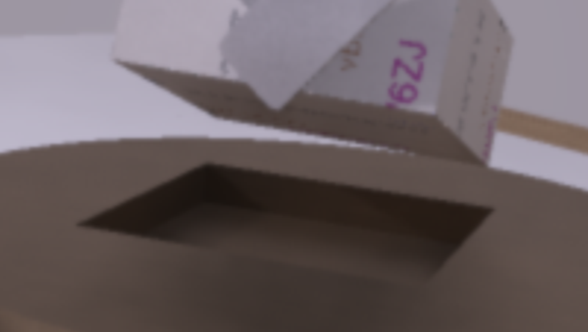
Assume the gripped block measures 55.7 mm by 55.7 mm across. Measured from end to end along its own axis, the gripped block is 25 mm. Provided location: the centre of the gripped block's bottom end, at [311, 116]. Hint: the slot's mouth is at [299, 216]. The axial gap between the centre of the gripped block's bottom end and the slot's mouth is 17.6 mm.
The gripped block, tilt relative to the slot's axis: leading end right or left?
Left
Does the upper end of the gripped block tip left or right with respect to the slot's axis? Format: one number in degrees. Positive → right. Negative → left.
7.0
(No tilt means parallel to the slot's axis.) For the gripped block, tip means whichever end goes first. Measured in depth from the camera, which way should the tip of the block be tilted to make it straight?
Away from the camera
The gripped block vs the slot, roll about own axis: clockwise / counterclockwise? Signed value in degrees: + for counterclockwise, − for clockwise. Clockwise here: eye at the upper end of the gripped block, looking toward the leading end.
-0.2
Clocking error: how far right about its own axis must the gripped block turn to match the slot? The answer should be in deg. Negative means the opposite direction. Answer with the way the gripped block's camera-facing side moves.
0.2
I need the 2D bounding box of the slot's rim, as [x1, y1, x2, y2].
[74, 162, 496, 287]
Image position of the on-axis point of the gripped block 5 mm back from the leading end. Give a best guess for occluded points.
[317, 89]
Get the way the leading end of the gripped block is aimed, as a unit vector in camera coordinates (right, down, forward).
[-0.21, 0.97, -0.14]
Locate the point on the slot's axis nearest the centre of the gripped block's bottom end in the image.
[308, 119]
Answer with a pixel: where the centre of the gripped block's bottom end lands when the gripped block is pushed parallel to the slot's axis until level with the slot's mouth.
[302, 212]
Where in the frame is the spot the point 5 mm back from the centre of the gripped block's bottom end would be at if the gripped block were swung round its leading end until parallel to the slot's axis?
[313, 89]
